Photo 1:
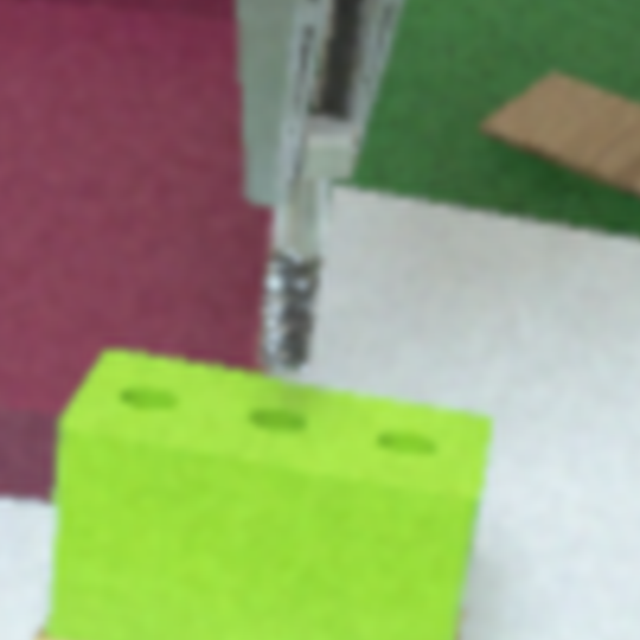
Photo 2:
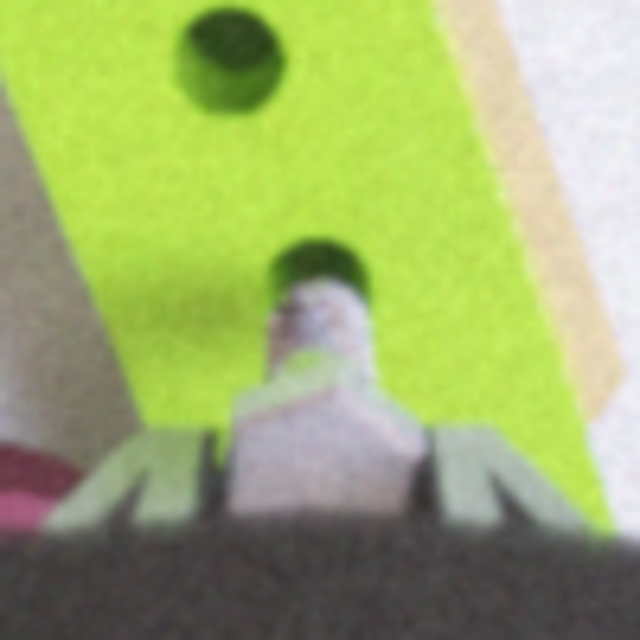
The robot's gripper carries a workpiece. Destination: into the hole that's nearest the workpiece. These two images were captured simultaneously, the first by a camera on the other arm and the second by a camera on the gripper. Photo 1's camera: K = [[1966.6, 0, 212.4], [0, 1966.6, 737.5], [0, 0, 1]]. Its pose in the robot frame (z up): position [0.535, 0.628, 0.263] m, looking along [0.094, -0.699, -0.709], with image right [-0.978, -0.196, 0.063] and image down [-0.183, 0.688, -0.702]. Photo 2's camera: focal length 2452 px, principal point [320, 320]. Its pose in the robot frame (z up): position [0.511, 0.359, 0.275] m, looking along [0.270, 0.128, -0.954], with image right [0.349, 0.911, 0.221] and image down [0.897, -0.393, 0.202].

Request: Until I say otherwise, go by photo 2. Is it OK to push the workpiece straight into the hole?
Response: Yes. It's lined up and straight, so push it straight in.
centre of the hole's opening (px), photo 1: [277, 420]
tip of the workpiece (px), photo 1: [283, 361]
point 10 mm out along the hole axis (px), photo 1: [285, 358]
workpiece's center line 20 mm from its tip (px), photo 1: [300, 229]
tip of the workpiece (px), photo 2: [317, 329]
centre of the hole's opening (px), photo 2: [317, 290]
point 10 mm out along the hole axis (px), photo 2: [317, 327]
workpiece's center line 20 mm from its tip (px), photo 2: [318, 415]
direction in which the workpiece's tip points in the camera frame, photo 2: [-0.01, -0.29, 0.96]
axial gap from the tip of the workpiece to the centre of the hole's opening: 9.4 mm
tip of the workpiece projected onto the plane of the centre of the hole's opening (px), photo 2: [317, 295]
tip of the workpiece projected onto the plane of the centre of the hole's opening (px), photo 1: [275, 420]
